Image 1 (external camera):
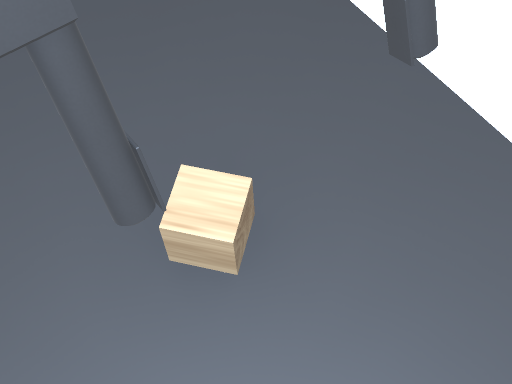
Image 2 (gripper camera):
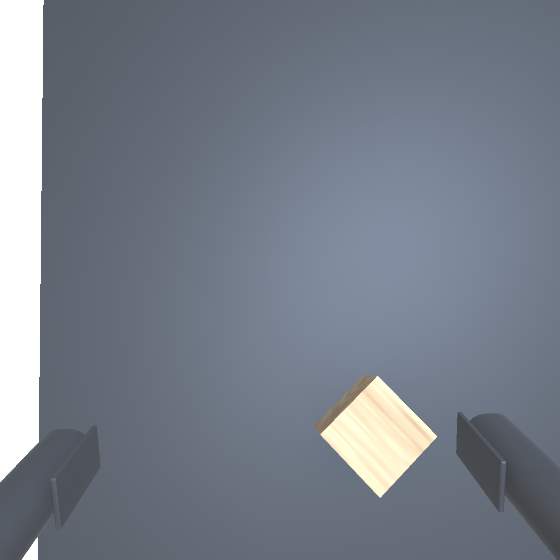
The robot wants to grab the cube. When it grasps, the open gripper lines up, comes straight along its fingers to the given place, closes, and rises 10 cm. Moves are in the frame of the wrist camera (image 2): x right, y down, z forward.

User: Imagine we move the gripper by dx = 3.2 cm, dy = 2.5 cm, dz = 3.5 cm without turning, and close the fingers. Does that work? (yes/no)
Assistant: no

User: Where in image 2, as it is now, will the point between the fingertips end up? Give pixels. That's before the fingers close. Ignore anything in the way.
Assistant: [373, 478]

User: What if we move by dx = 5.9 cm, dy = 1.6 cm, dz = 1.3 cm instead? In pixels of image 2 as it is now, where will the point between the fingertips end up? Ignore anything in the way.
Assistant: [481, 479]

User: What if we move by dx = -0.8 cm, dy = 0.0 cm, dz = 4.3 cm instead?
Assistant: [255, 399]

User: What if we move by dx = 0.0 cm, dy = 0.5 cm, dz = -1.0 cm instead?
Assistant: [278, 473]
